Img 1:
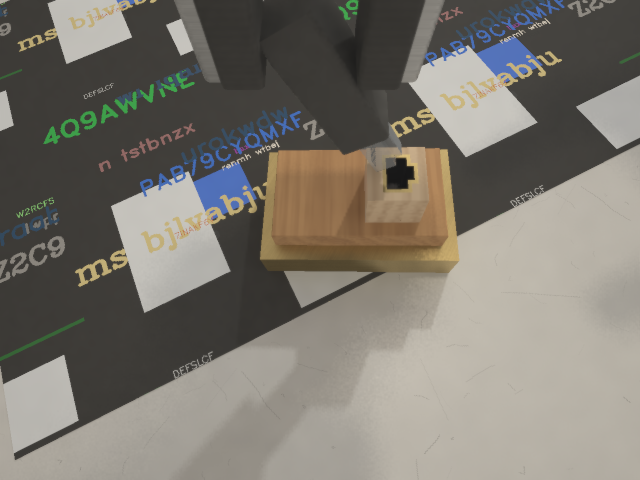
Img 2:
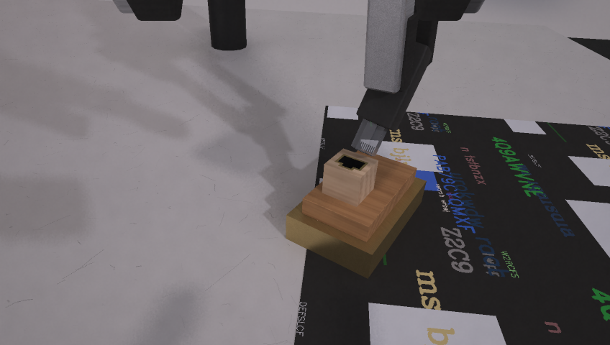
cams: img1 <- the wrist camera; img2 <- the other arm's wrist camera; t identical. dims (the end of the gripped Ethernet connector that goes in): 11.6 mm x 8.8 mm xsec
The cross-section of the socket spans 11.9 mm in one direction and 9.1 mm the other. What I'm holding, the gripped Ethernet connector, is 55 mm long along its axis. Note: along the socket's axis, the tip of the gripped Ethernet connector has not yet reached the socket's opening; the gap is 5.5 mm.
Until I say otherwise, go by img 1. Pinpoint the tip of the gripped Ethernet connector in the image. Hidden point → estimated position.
(385, 155)
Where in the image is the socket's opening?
(396, 173)
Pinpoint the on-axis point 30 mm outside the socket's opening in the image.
(410, 112)
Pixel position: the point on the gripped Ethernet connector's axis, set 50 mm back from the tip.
(297, 23)
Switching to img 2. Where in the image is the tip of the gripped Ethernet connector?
(362, 151)
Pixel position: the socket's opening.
(351, 162)
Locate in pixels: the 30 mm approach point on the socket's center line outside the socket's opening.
(358, 106)
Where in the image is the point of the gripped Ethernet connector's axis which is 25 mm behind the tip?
(384, 104)
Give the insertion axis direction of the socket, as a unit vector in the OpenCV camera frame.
[-0.04, 0.84, 0.55]
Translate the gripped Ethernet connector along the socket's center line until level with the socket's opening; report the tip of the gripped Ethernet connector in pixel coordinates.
(361, 161)
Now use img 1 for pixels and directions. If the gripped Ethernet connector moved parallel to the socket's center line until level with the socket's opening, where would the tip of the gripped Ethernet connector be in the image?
(383, 164)
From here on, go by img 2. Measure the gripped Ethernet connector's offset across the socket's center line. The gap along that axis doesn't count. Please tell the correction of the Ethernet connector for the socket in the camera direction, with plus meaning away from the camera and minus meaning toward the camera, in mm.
-2.4 mm
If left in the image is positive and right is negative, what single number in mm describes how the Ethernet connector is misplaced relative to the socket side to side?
-4.8 mm
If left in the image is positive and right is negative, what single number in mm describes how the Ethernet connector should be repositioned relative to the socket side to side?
+4.8 mm
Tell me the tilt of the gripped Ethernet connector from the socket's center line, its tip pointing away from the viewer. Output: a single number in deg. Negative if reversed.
-23
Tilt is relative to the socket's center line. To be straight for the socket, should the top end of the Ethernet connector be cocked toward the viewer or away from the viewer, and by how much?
Toward the viewer, 23°
